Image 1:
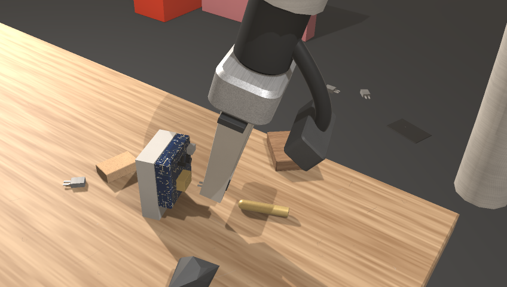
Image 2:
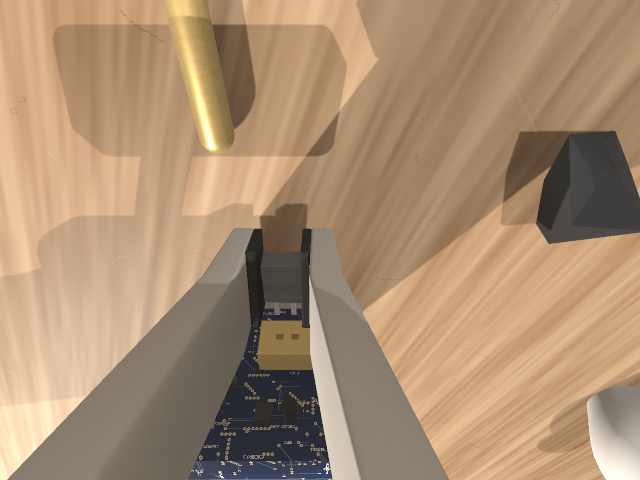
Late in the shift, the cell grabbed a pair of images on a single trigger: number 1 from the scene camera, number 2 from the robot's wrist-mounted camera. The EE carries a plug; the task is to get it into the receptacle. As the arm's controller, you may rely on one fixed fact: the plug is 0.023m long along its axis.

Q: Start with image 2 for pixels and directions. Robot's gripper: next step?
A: It's lined up and straight, so guide it straight in.
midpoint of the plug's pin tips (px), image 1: (198, 183)
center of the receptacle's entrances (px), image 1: (188, 181)
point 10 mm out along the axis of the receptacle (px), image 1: (197, 183)
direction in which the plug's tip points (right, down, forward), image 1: [-0.96, -0.19, 0.21]
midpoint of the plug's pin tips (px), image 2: (285, 313)
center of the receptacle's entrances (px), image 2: (287, 336)
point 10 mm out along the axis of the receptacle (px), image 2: (286, 316)
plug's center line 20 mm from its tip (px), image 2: (282, 266)
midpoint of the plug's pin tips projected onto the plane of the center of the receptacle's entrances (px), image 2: (287, 335)
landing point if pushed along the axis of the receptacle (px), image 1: (188, 181)
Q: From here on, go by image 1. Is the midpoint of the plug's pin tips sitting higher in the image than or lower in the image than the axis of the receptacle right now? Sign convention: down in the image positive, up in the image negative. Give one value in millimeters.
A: 0.1
